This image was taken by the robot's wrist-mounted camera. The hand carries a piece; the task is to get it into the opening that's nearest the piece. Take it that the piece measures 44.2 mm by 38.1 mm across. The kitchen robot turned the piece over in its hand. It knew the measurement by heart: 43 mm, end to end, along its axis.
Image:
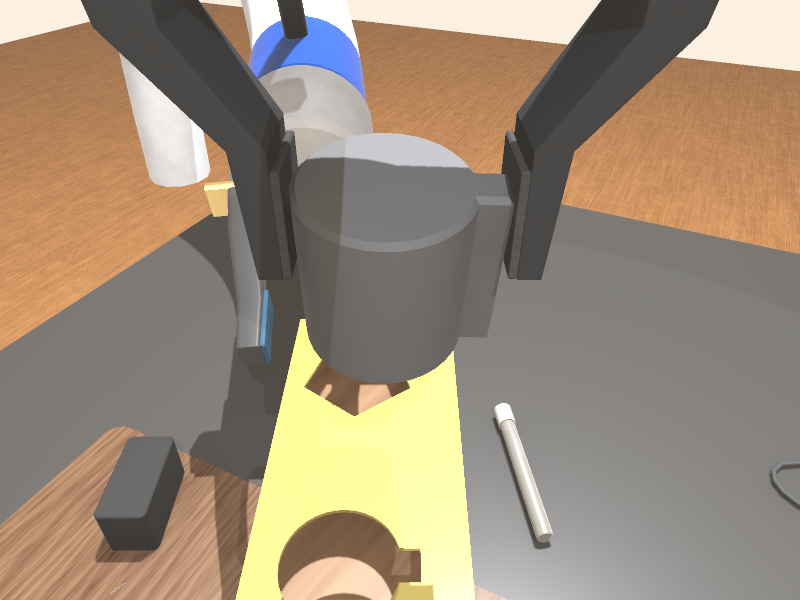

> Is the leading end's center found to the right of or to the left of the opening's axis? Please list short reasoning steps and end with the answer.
Leading end at (383, 323), opening at (339, 564)
Gap along the axis ≈ 89.0 mm
Pushed straight in, it lands at (388, 527)
Its miss has a component of 50.3 px to the right
Scale that way ≈ 3.05 px/mm
Offset = 50.3 / 3.05 = 16.5 mm
Answer: Right
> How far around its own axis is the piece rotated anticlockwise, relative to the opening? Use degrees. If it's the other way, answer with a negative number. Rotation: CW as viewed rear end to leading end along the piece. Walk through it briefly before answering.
Across its leading end, its midline runs from (299, 321) to (467, 324)
Matched to the opening, that would run from (300, 320) to (467, 325)
So it's rolled about 1° anticlockwise
Answer: 1
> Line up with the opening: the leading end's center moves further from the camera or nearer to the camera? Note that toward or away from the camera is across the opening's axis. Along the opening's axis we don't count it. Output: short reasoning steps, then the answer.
Leading end at (383, 323), opening at (339, 564)
Gap along the axis ≈ 89.0 mm
Pushed straight in, it lands at (388, 527)
Its miss has a component of 31.7 px further from the camera
Scale that way ≈ 2.8 px/mm
Offset = 31.7 / 2.8 = 11.3 mm
Answer: Nearer
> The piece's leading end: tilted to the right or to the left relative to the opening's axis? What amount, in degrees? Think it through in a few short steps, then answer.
Leading end at (383, 323)
30 mm back along its center line: (384, 231)
If it were straight, that would be at (381, 217)
The difference has a component of 1.2 px to the right
At about 4.61 px/mm, that's 1.2 / 4.61 = 0.3 mm
Its rear end leans asin(0.3 / 30) = 1° that way, so its leading end points to the left
Answer: 1° left
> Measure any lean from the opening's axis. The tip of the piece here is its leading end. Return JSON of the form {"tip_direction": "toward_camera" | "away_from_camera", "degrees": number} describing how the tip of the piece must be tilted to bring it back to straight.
{"tip_direction": "toward_camera", "degrees": 11}
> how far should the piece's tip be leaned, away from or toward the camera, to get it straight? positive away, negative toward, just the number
-11°
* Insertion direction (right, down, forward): [0.00, 0.80, 0.60]
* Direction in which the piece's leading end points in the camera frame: [-0.03, 0.68, 0.73]
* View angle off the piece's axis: 41°
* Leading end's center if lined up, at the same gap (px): (317, 358)
